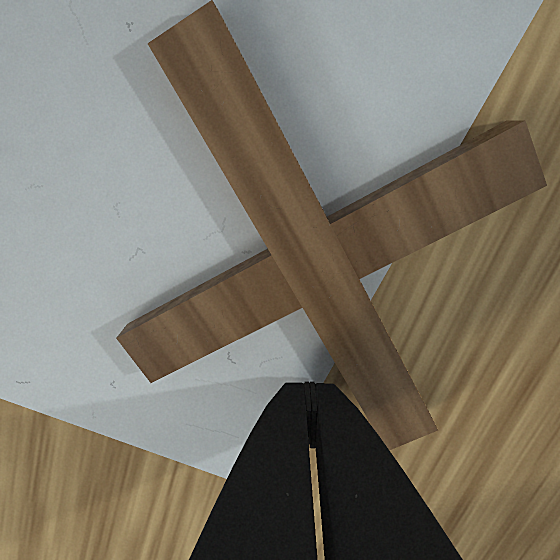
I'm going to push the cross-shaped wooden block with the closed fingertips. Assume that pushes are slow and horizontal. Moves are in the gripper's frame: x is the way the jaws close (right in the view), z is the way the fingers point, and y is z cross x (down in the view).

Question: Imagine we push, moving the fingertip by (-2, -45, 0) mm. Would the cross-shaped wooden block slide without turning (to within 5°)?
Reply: Yes.
